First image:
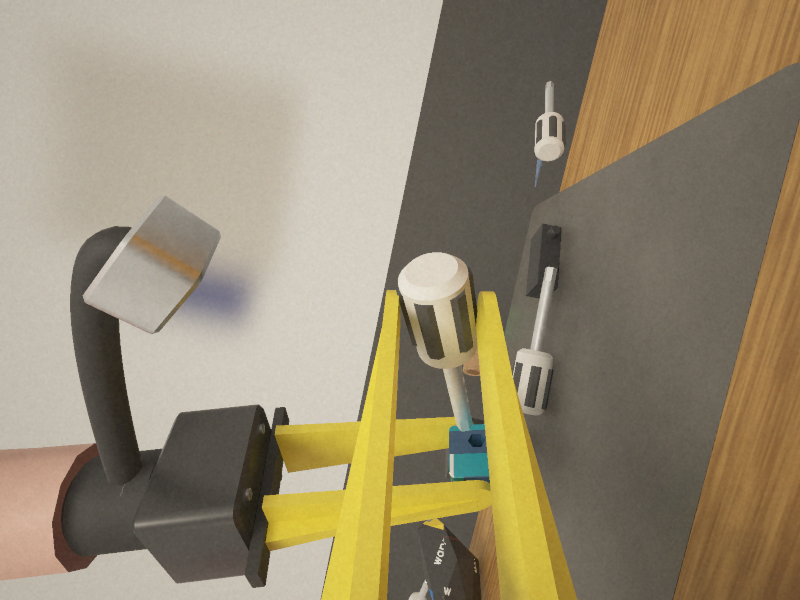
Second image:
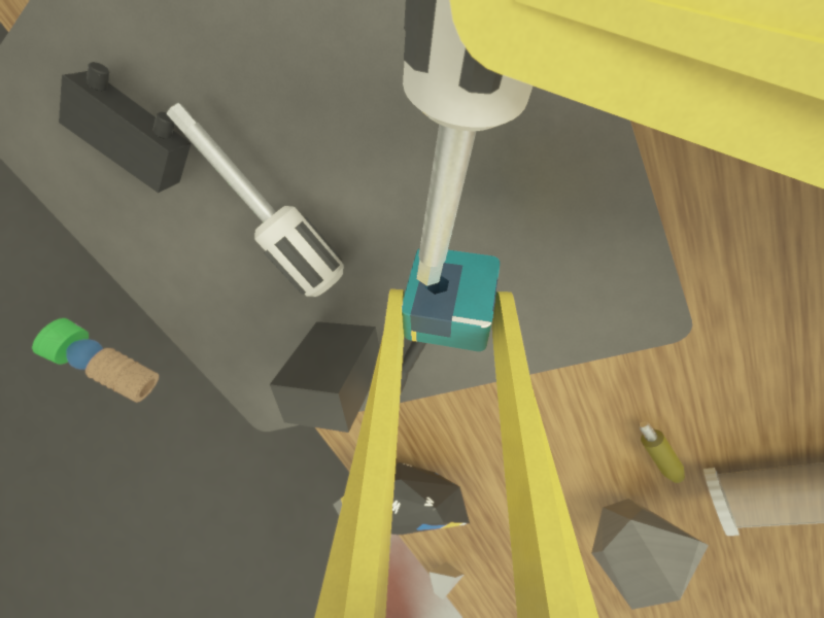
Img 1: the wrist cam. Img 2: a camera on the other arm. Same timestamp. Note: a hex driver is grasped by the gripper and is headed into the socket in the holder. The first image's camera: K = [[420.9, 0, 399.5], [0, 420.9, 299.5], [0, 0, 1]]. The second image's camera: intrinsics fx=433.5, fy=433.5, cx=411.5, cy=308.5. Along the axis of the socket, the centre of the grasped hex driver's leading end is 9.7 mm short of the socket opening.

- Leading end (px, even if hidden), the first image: [464, 425]
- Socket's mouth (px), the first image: [476, 440]
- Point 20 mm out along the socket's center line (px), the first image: [473, 414]
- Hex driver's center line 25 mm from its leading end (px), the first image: [458, 396]
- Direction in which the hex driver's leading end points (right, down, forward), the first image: [0.21, 0.72, 0.66]
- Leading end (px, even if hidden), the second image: [428, 276]
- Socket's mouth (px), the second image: [437, 284]
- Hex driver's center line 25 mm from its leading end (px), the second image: [439, 220]
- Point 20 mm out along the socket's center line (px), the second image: [437, 242]
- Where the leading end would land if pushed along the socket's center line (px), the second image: [428, 294]
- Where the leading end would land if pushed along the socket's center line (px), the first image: [466, 437]
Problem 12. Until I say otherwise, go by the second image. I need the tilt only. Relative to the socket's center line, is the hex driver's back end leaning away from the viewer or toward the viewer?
Toward
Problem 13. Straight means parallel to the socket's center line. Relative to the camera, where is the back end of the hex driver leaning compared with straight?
Toward the camera
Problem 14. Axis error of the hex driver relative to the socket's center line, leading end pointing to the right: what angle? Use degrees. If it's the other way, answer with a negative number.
-7
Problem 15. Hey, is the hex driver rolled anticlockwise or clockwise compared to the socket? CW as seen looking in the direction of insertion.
Anticlockwise
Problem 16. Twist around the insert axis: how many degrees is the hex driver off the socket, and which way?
5°, counterclockwise
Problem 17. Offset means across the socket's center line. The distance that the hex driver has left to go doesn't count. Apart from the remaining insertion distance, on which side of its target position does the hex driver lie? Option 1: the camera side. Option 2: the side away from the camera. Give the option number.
1
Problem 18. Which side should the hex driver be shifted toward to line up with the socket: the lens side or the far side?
the far side
